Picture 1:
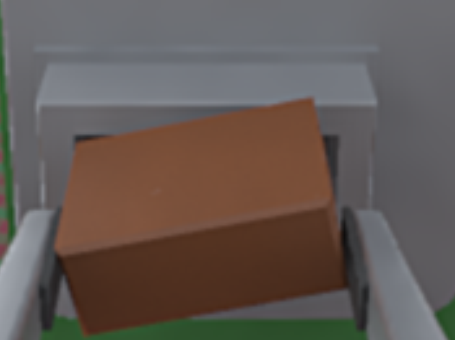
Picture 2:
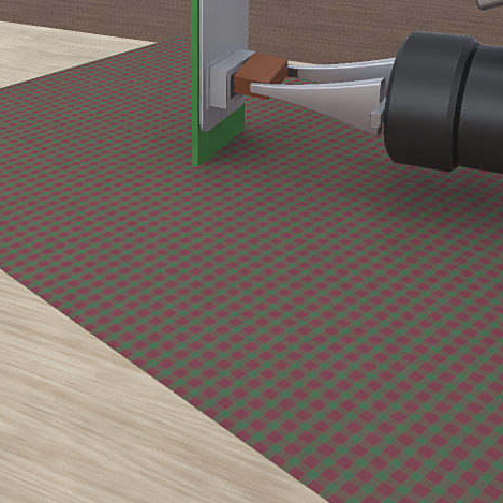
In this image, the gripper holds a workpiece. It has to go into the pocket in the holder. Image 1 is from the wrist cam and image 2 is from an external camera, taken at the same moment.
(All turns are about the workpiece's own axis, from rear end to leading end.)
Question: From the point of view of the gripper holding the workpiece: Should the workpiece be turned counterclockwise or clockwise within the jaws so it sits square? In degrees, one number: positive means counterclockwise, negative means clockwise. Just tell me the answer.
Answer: -12.7
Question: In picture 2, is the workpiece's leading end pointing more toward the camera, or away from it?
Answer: away
